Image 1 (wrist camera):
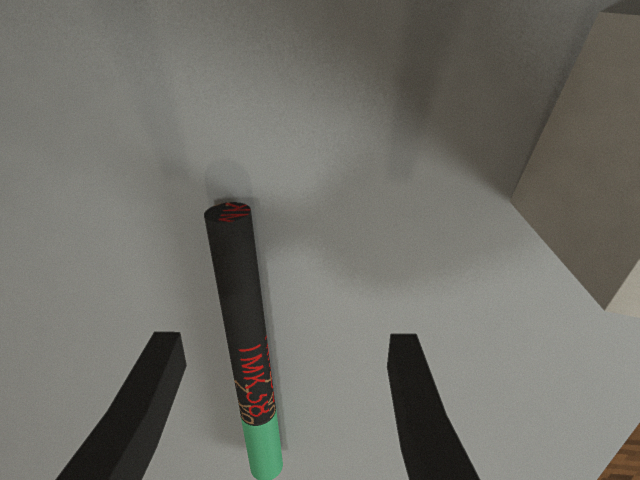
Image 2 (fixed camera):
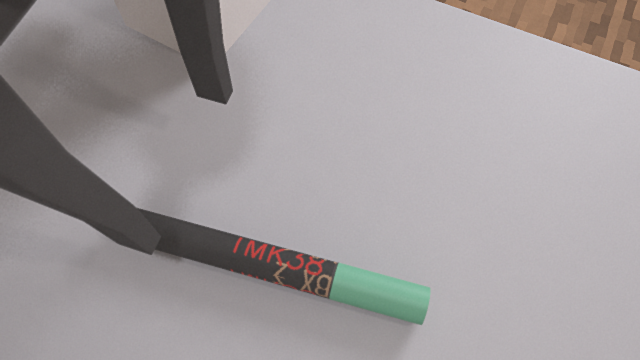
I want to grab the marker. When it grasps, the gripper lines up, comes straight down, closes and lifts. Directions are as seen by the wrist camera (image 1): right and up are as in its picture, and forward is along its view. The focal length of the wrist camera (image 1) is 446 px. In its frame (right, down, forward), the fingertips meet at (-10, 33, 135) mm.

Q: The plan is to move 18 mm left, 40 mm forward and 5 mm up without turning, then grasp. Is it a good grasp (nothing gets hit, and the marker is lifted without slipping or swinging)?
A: Yes.

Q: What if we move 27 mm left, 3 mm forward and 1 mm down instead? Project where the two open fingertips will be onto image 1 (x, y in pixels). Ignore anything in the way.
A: (101, 349) and (300, 350)
